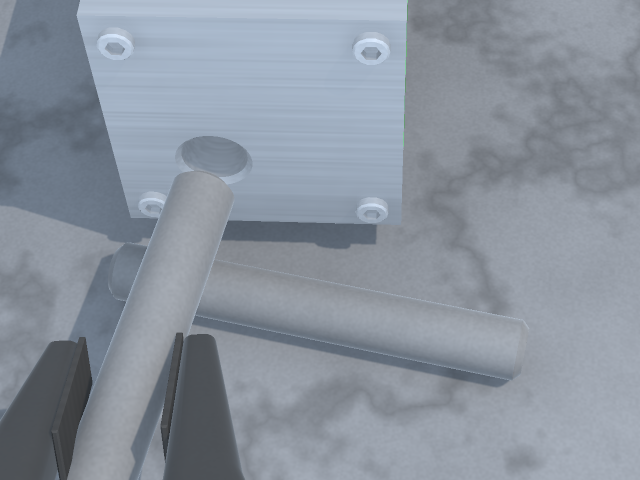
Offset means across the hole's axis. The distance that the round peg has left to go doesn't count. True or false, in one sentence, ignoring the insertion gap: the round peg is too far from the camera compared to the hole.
False, it is not too far from the camera.

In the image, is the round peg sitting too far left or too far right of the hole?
Left

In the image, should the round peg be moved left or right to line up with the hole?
Right

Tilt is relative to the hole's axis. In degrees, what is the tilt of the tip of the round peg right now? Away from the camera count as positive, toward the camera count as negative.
-2°

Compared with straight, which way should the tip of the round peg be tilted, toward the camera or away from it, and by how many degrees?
Away from the camera, 2°

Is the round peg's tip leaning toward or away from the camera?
It's leaning toward the camera.

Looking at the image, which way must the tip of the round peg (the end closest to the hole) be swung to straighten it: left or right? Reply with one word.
left
